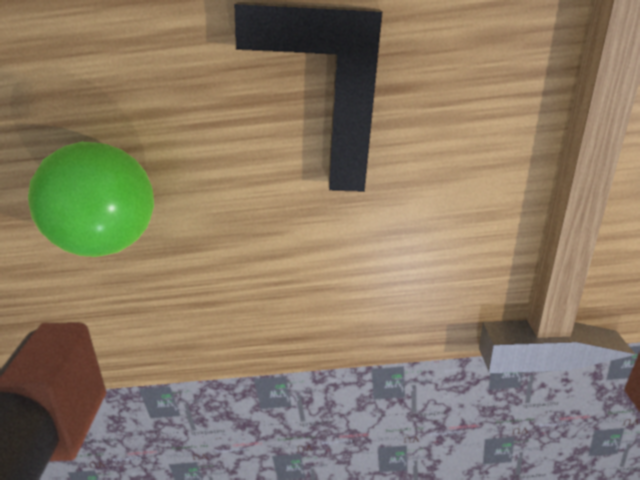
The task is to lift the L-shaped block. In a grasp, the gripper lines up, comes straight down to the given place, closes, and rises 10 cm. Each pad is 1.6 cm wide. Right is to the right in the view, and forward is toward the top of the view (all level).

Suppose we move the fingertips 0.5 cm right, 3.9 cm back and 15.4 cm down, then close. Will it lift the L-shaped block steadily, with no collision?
No.
